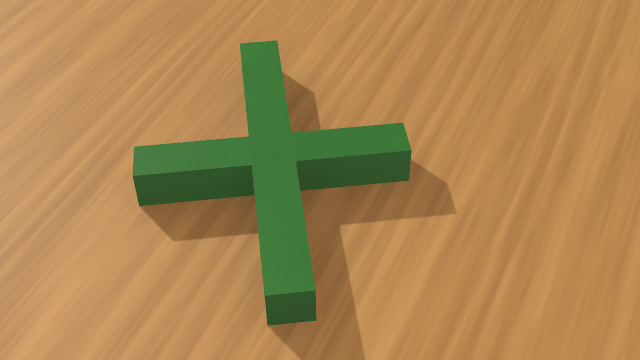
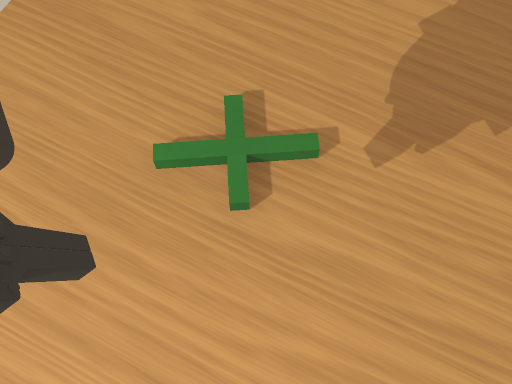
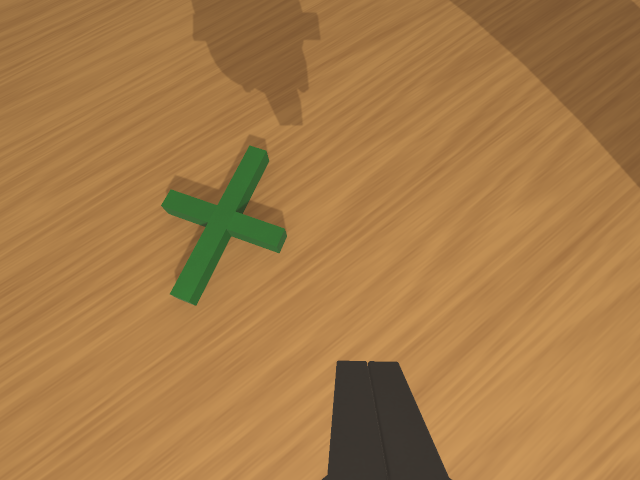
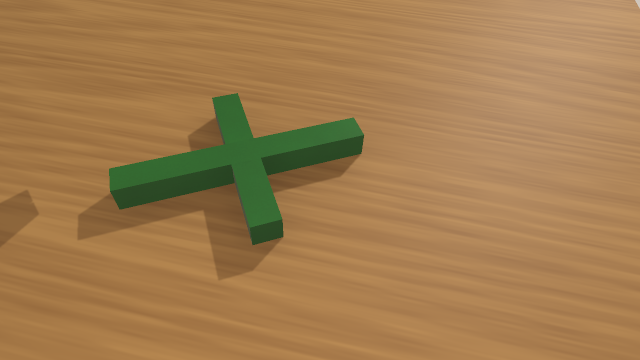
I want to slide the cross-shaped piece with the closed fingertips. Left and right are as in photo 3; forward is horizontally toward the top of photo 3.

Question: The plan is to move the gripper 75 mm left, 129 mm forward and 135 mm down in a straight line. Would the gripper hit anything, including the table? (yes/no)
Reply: yes
